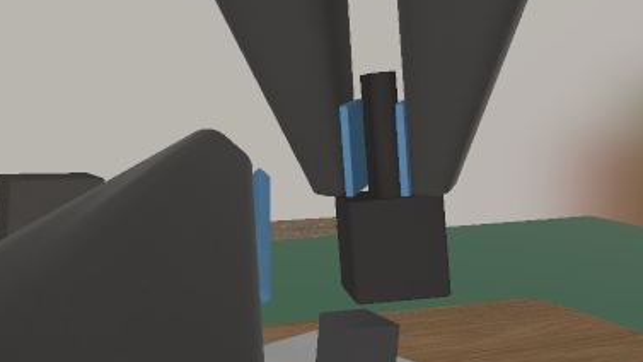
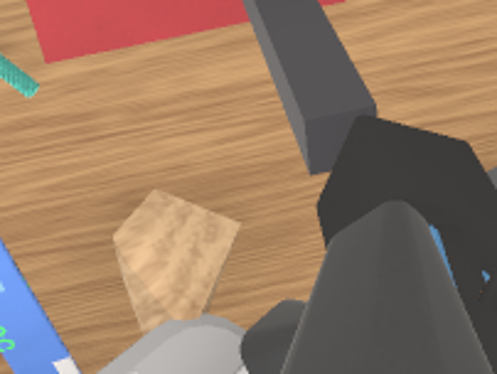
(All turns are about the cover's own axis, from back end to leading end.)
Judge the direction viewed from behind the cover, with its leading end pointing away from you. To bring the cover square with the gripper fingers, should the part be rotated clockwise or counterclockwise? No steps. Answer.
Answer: Clockwise
